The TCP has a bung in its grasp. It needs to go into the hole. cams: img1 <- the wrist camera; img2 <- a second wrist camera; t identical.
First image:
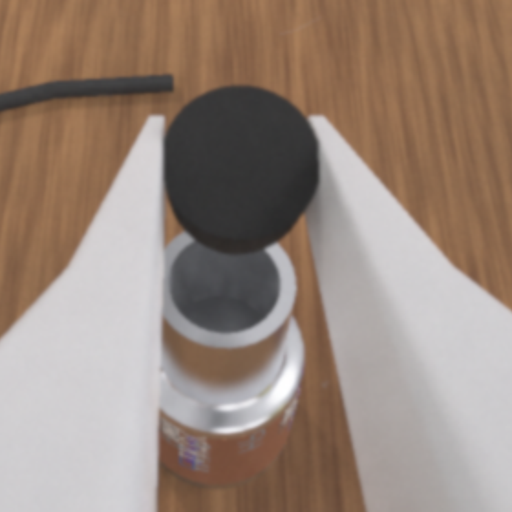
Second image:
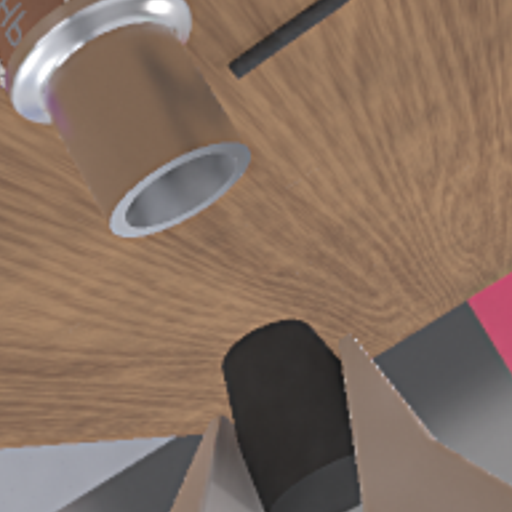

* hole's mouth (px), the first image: [224, 281]
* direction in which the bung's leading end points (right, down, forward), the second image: [-0.38, -0.80, 0.46]
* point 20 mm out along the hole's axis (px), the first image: [228, 229]
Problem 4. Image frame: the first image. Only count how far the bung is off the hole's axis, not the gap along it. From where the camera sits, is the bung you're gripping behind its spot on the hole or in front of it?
In front
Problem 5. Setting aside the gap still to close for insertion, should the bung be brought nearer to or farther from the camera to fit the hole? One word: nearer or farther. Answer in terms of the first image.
farther
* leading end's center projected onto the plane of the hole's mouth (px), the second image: [171, 187]
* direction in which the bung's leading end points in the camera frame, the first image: [0.01, 0.32, 0.95]
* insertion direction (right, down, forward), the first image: [0.00, 0.61, 0.79]
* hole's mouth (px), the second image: [181, 191]
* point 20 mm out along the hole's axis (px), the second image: [235, 283]
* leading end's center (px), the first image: [233, 207]
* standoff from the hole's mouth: 34.2 mm
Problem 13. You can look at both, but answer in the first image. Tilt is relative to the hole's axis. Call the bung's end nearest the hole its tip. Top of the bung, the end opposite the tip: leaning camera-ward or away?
Camera-ward
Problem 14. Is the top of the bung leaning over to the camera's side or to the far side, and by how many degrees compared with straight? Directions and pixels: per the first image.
To the camera's side, 19 degrees.
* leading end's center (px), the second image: [267, 350]
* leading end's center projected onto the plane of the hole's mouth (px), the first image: [226, 300]
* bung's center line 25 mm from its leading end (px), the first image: [240, 165]
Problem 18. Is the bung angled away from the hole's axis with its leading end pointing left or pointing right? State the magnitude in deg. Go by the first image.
left, 1°
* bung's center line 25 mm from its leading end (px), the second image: [330, 476]
